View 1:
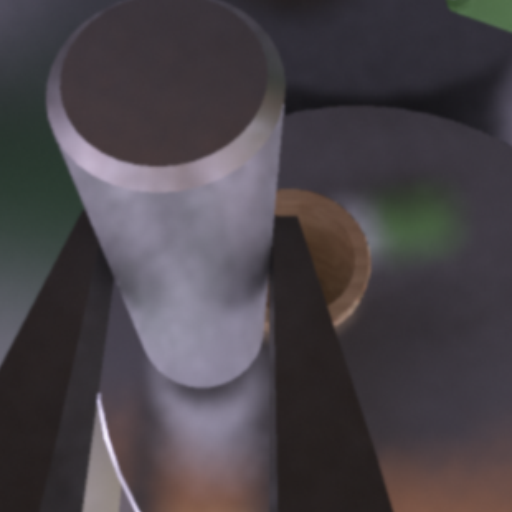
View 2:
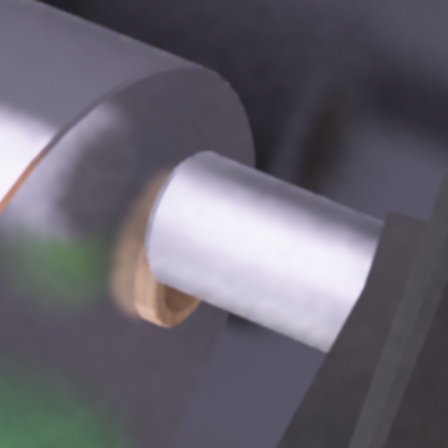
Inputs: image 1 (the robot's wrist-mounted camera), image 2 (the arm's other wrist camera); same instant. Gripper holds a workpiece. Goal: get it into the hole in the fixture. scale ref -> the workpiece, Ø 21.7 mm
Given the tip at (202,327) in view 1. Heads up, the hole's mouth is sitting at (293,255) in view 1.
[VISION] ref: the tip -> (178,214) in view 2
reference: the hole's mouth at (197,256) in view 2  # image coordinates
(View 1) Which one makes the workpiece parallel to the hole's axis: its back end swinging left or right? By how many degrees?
0 degrees

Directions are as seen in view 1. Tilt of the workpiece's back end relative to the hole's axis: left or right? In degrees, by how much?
0 degrees
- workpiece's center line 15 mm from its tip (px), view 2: (266,250)

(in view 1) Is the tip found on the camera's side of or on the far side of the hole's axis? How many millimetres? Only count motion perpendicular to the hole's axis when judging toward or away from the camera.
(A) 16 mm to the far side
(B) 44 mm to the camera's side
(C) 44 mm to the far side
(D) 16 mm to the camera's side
D
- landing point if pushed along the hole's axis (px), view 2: (162,207)
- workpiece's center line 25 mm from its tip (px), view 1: (194,279)

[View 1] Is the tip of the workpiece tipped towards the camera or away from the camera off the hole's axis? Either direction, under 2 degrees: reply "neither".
neither

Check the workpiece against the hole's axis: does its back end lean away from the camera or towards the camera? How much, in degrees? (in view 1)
1 degree towards

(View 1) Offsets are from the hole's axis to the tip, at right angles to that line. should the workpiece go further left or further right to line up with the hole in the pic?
further right

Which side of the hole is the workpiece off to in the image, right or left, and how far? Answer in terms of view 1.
Left, 16 mm
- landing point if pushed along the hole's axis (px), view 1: (202,331)
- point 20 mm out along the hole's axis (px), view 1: (300,209)
